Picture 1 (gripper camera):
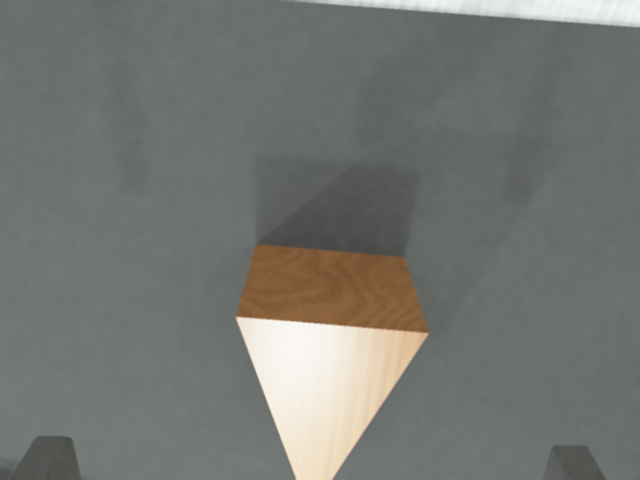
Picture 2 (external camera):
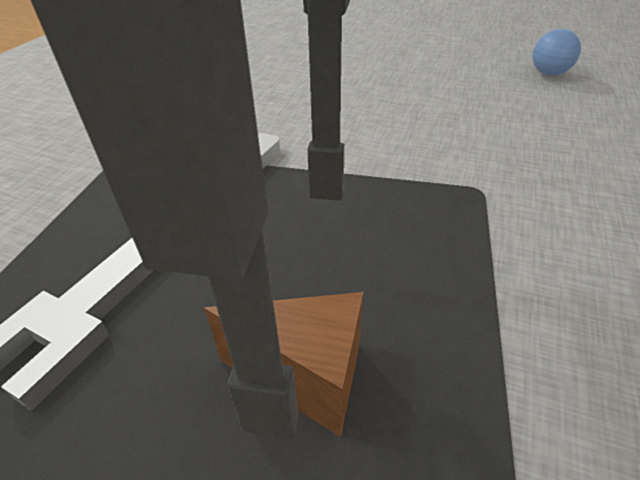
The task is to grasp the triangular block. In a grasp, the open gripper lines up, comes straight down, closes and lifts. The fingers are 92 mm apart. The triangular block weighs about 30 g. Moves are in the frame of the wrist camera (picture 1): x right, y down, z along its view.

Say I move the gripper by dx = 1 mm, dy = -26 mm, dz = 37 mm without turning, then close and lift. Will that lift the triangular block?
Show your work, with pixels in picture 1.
Open fingertips: (146, 304) and (491, 311)
Their height above the table: 16 mm
Way in: clear.
The fingers overlap it by 22 mm from their tips.
Width at the pads: 40 mm
Once gripped, the pads press on it about 20° from head-on.
Weight: about 30 g
Center of mass: (323, 347), 11 mm horizontally from the middle of where it's gripped
The pads can hold that.
Answer: Yes

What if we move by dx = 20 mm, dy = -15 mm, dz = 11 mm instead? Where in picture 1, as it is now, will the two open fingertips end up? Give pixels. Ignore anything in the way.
(194, 370) and (615, 378)

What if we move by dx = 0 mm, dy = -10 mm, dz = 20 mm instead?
(116, 385) and (509, 392)
